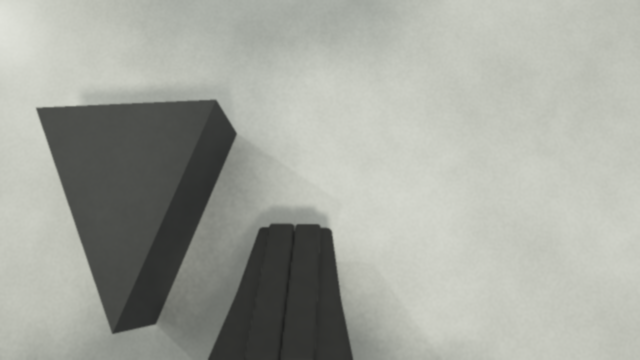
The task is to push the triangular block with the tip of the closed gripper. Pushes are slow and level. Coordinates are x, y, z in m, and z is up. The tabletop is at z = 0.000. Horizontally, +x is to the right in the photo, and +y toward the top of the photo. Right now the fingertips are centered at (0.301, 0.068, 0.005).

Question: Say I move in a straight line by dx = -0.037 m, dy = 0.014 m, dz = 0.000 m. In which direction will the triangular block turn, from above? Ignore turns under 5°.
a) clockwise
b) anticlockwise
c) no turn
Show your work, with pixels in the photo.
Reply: The push goes from (295, 245) to (161, 194).
In the photo, it goes mostly left.
The center of mass is at (143, 186). Projected to the push's height, it's at (153, 191).
The push's line passes through the center of mass.
Pushing left, through the center of mass, slides it with almost no turn.
Answer: c

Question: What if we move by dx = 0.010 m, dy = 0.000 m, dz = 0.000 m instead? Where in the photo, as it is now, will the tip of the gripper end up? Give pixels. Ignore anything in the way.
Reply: (335, 245)
